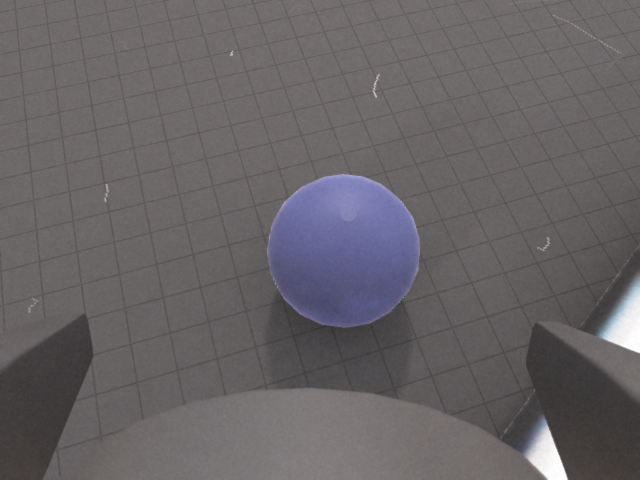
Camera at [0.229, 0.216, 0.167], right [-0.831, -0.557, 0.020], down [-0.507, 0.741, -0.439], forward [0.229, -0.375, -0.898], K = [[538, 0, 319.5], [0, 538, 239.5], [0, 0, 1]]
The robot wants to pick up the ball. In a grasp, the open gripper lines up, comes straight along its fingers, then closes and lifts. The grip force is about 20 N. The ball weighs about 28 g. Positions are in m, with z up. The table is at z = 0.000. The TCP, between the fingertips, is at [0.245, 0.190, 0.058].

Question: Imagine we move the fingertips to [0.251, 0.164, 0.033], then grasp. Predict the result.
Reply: It slips out of the fingers as they lift.

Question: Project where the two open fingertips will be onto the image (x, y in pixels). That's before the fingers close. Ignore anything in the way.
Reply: [178, 270] and [514, 276]
